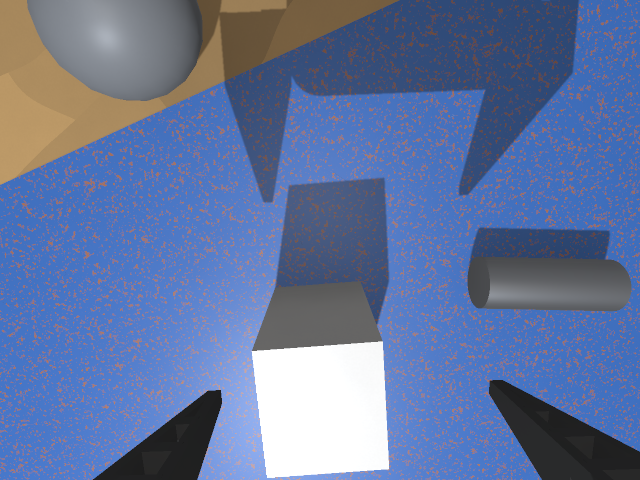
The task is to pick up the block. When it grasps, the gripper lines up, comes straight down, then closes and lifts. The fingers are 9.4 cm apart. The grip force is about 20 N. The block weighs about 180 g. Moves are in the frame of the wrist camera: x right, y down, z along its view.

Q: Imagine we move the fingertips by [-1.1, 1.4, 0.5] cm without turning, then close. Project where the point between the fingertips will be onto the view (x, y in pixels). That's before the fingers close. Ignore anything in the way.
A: [324, 423]

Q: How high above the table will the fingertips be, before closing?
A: 8.1 cm

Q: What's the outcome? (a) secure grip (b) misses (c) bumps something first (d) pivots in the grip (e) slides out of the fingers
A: b

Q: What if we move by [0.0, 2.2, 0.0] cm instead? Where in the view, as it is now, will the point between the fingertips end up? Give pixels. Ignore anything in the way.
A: [355, 453]

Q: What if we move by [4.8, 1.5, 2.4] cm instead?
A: [464, 404]

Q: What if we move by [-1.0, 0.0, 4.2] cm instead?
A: [325, 354]

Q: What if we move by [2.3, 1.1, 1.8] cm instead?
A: [407, 401]

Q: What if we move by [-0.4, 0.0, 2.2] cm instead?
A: [339, 370]

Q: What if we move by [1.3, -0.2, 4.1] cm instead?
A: [374, 351]

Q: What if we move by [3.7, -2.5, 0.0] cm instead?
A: [459, 320]
